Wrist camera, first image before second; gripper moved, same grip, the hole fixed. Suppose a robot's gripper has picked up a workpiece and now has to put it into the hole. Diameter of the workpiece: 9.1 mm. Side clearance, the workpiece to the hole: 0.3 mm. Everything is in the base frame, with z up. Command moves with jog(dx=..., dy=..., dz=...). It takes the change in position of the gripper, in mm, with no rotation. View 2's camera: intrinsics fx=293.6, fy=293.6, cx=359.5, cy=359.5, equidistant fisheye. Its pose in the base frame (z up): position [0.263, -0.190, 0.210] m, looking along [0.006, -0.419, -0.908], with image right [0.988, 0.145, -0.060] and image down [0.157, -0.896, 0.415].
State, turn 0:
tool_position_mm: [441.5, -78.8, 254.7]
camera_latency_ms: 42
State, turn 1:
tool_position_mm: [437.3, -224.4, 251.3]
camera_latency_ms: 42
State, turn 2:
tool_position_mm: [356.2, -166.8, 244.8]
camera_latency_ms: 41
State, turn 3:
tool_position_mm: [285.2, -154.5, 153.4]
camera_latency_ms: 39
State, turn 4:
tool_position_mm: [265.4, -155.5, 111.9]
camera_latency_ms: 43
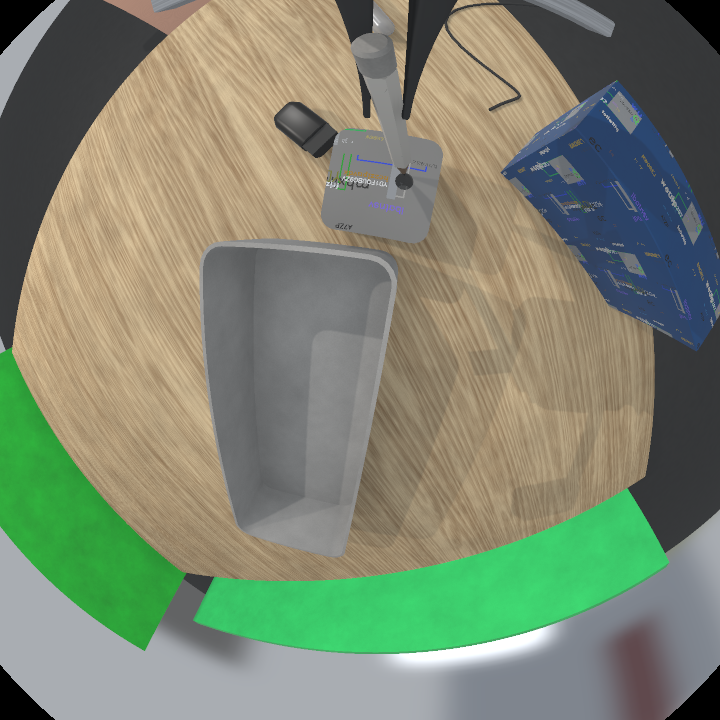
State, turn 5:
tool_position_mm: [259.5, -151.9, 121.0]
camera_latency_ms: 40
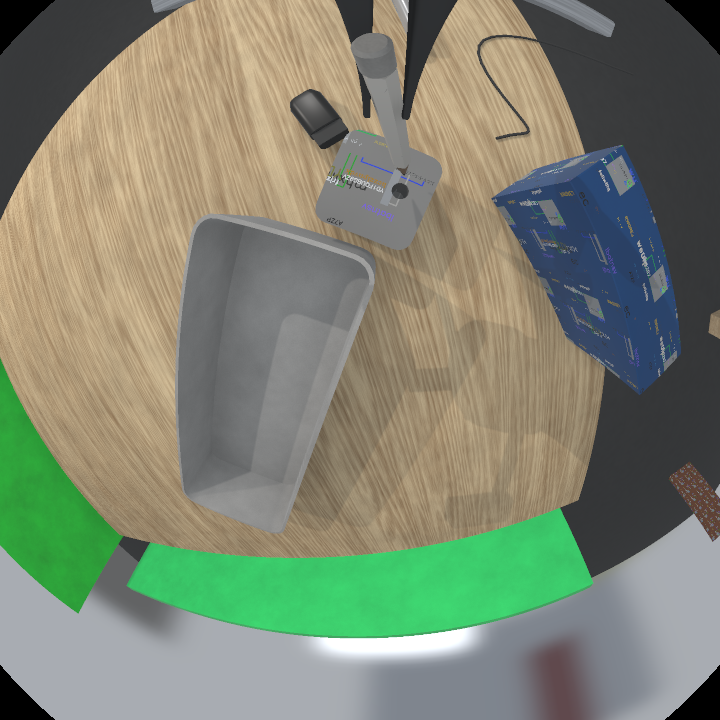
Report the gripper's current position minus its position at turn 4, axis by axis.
[-5.9, 3.6, 9.1]

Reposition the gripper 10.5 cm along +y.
jog(dx=0.0, dy=105.0, dz=0.0)
